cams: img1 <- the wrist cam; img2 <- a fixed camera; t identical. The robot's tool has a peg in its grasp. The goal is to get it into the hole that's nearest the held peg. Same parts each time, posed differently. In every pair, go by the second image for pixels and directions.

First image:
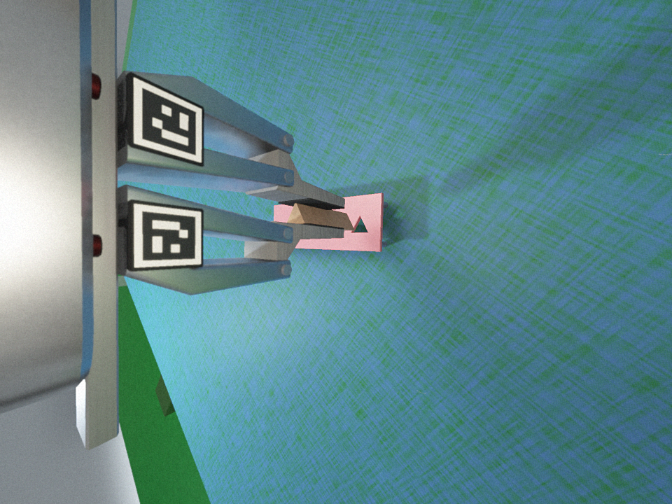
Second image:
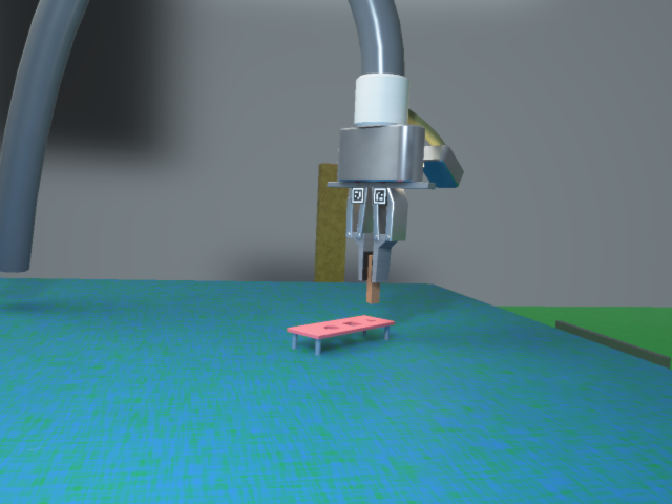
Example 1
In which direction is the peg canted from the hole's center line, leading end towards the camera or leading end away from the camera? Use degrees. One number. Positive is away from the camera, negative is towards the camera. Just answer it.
0

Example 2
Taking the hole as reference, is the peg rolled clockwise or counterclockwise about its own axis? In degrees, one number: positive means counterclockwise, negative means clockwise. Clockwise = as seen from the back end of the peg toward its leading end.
0

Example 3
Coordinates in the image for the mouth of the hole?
[371, 320]

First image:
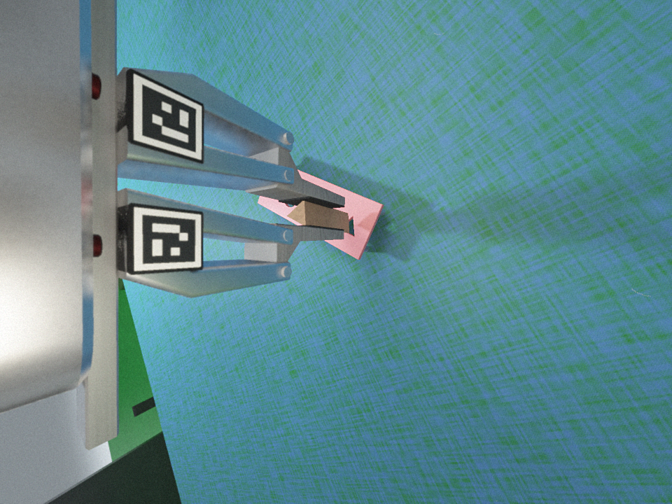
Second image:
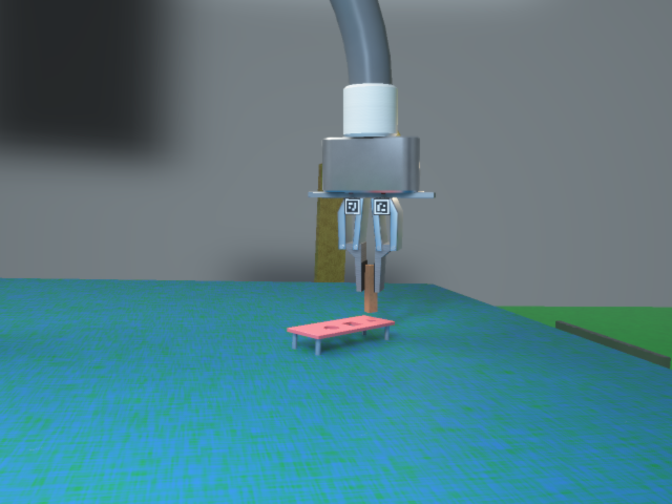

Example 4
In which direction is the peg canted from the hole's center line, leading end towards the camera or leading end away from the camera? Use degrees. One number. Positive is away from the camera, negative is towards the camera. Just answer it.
-2

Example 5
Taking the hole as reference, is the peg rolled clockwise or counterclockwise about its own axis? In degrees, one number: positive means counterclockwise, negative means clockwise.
0

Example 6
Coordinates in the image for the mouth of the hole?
[371, 320]

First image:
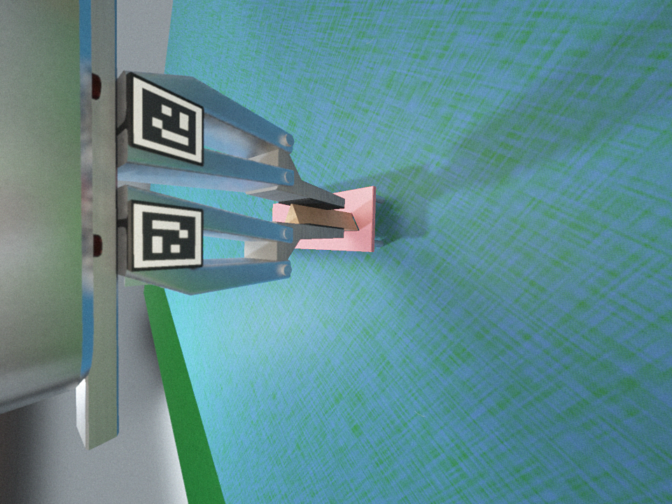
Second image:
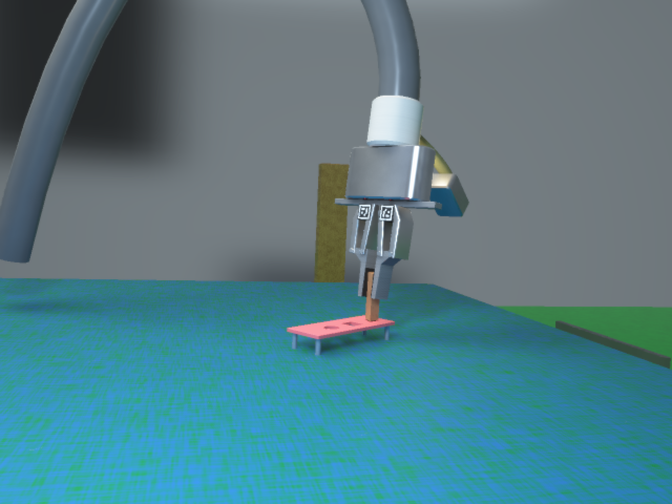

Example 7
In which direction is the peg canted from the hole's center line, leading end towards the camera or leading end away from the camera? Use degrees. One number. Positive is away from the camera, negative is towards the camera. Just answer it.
0

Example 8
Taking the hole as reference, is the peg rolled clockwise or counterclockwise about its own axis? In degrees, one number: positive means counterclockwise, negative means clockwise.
0

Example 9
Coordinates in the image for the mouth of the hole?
[371, 320]
